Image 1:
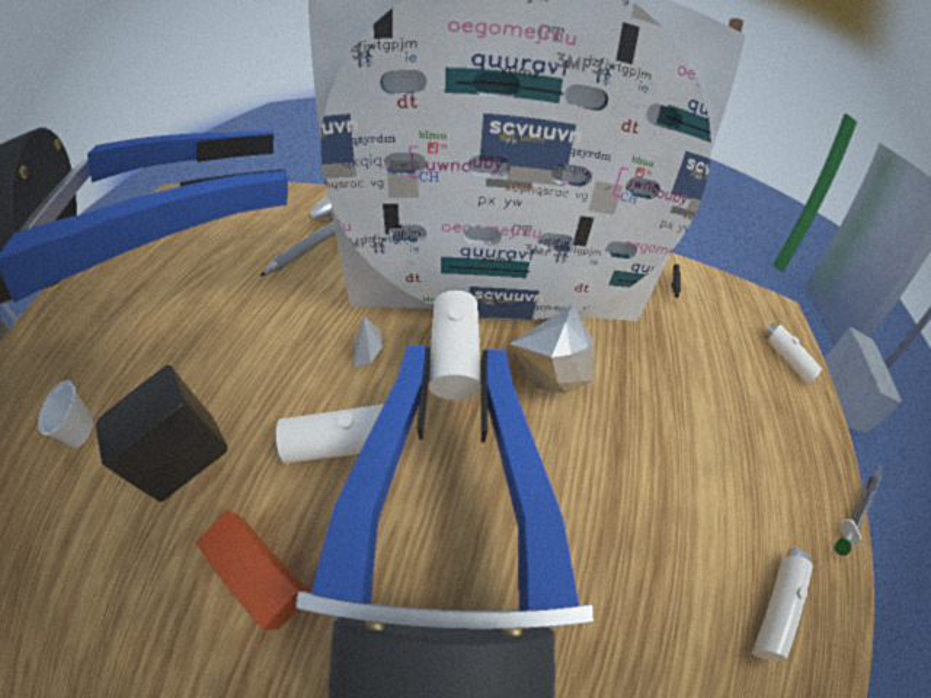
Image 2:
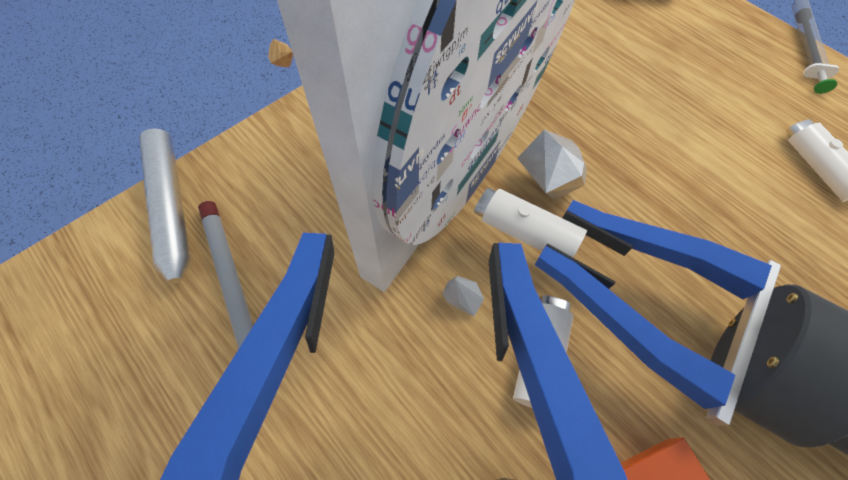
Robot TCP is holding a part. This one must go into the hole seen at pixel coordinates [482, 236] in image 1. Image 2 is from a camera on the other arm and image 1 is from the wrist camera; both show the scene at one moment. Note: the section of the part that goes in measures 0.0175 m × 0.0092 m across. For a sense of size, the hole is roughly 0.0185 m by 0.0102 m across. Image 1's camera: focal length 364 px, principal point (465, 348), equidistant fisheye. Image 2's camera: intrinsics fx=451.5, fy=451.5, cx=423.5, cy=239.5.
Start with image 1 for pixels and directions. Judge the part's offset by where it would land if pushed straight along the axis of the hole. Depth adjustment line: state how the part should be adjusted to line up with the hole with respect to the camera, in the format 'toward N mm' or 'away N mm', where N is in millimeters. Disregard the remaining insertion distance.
toward 29.0 mm

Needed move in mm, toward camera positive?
29.0 mm

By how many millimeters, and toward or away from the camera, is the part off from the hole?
29.0 mm away from the camera.

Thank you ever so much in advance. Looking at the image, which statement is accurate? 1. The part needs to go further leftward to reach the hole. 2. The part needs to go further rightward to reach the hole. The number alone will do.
2

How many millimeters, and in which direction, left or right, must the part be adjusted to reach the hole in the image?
13.2 mm, right

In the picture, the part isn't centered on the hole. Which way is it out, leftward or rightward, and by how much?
Leftward, 13.2 mm

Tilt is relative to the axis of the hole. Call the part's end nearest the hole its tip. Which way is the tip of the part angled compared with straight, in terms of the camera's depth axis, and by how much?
Away from the camera, 2°

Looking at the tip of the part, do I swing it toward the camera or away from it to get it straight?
Toward
